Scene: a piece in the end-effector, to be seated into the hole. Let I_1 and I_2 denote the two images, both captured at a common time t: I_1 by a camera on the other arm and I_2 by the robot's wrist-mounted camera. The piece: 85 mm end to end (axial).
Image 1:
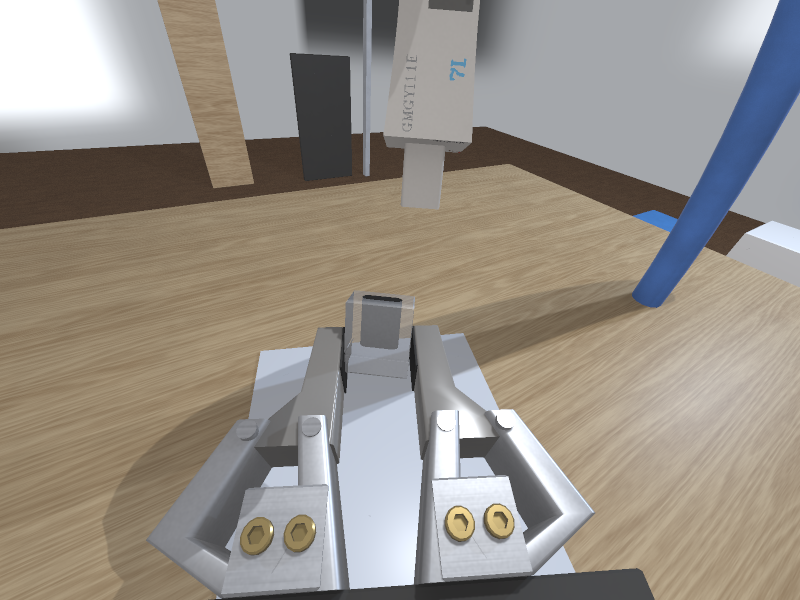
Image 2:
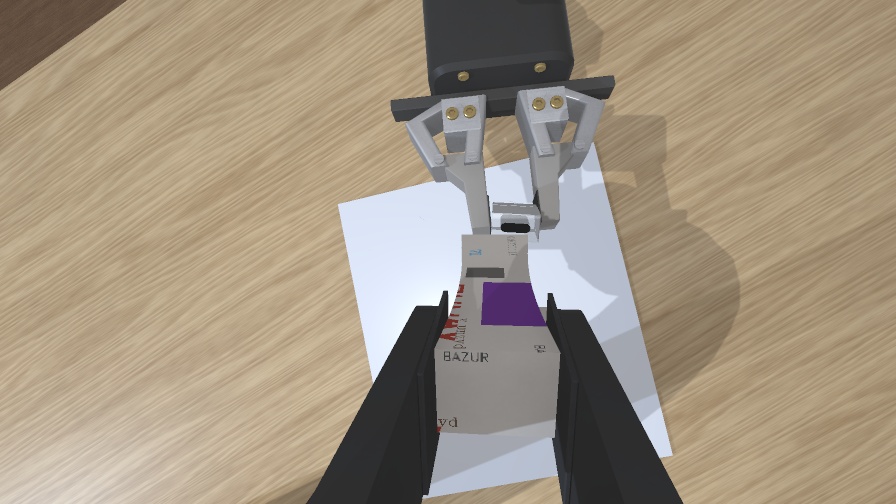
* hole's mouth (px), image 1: [382, 298]
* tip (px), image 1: [419, 208]
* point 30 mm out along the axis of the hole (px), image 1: [389, 195]
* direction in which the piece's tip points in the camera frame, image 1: [-0.07, 0.95, 0.30]
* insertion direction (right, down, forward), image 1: [-0.08, 0.94, 0.32]
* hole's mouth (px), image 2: [515, 228]
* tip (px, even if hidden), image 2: [494, 245]
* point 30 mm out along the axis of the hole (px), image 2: [518, 249]
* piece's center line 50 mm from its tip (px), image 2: [494, 306]
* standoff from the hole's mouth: 27 mm
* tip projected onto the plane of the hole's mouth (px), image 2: [494, 226]
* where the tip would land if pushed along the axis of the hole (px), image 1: [410, 301]

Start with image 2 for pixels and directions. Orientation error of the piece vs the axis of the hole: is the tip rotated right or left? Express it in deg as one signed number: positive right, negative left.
-1

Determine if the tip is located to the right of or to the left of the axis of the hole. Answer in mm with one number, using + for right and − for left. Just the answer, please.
-9

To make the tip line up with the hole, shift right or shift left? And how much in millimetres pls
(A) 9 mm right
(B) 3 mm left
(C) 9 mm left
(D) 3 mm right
A

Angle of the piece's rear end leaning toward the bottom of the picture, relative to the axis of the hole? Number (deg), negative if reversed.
+1

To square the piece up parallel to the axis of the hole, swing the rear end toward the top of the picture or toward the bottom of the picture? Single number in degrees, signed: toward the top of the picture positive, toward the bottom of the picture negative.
+1

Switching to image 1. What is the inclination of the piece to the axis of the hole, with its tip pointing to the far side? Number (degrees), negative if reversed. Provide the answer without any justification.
-1
